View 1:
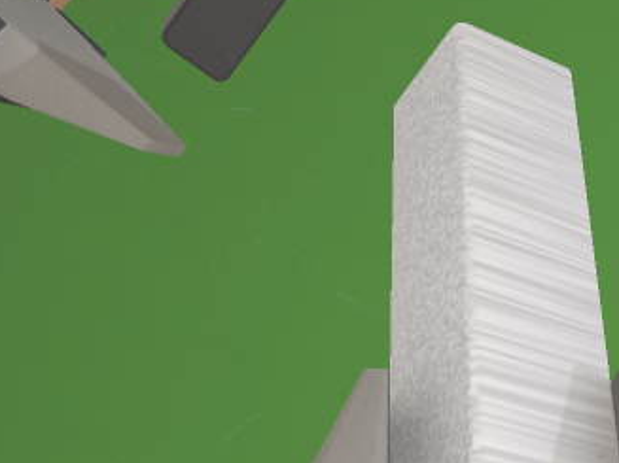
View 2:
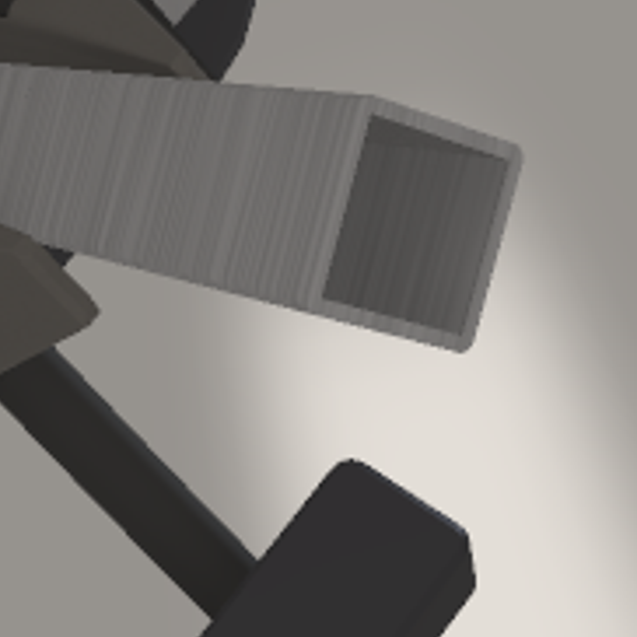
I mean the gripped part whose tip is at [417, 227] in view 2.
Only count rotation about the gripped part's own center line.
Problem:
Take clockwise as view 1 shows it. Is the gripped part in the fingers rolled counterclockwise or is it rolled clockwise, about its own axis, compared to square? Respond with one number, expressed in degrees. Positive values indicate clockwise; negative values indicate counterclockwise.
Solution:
+28.9
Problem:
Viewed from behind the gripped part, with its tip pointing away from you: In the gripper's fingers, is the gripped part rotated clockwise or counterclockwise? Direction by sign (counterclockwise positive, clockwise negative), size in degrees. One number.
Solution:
-28.9
